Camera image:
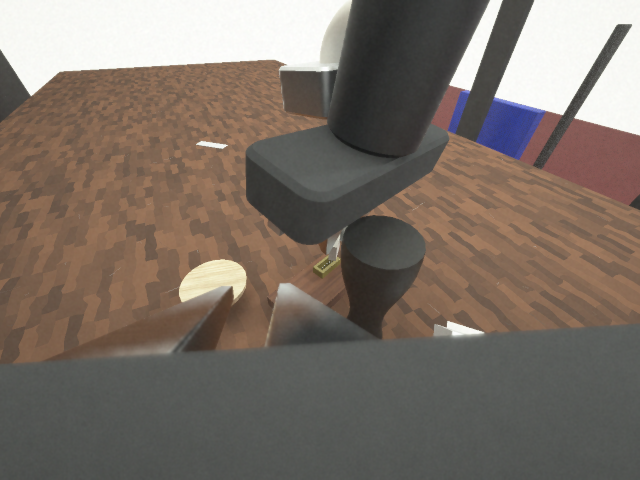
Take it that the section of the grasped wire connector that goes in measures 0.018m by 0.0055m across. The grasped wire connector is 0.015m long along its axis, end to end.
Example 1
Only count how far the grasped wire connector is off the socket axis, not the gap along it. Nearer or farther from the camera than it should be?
nearer

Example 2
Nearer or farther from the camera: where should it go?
farther

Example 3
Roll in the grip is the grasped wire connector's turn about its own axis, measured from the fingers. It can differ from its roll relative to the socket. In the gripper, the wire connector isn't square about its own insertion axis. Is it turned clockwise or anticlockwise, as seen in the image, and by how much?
anticlockwise, 29°

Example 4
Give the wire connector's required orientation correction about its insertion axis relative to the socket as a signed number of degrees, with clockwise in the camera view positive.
30°

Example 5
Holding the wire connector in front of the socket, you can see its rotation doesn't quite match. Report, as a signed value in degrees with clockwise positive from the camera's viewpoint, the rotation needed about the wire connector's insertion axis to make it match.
+30 degrees

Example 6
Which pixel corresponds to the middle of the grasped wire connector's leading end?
(334, 252)

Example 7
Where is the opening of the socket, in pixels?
(326, 262)

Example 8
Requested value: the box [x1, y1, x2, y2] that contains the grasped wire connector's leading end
[328, 243, 339, 261]

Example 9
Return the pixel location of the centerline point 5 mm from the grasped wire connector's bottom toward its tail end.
(334, 247)

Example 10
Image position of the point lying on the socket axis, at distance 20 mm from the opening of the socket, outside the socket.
(327, 245)

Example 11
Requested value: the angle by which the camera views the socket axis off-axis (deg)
43°

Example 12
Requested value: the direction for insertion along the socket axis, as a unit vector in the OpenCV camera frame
[-0.01, 0.74, 0.67]

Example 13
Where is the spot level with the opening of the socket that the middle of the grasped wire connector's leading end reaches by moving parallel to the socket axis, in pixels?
(332, 273)
